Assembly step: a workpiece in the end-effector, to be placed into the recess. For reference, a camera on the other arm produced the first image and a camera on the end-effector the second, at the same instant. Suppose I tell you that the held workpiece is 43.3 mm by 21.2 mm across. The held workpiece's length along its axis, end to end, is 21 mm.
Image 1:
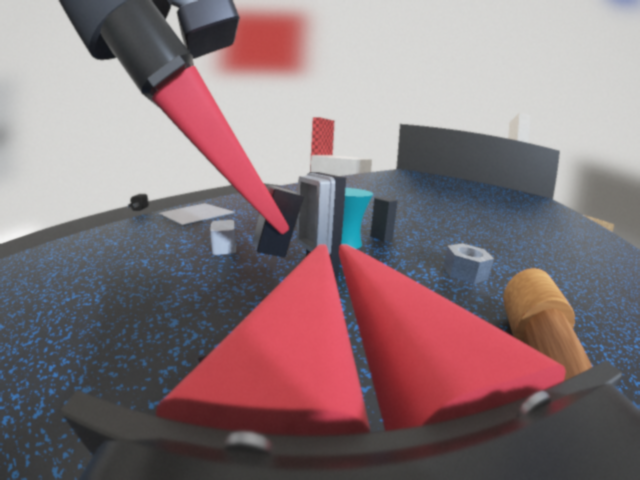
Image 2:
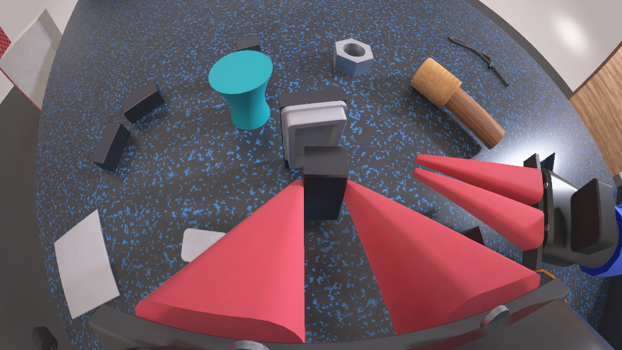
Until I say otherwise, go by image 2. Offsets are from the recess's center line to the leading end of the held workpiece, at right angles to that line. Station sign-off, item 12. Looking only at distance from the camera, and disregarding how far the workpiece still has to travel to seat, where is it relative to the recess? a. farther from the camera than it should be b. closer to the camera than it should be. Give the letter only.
a
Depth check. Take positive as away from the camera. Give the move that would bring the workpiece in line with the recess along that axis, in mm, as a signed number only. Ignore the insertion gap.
-5
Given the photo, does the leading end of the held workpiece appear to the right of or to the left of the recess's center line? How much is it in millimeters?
Right, 1 mm
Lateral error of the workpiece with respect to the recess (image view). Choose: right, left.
Right
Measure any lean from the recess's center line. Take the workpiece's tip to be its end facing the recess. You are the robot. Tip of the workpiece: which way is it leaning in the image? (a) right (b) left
a
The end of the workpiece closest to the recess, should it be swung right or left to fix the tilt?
It should be swung left.
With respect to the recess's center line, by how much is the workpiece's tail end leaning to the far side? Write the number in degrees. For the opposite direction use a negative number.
-19
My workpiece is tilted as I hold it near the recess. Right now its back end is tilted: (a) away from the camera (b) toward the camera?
b
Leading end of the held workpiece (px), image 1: (290, 223)
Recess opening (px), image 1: (307, 214)
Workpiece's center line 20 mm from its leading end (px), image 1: (263, 217)
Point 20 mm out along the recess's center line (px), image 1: (281, 217)
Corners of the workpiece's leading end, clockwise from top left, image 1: (295, 193), (303, 197), (285, 256), (279, 247)
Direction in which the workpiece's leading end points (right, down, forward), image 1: [0.88, 0.20, 0.44]
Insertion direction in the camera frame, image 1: [0.84, -0.14, 0.52]
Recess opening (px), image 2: (314, 147)
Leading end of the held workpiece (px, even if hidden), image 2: (321, 171)
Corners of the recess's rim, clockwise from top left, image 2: (295, 128), (339, 123), (328, 161), (295, 166)
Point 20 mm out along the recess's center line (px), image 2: (321, 178)
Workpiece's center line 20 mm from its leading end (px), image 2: (323, 200)
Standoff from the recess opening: 14 mm
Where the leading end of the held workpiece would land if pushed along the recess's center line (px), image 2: (317, 151)
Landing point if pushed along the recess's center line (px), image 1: (308, 221)
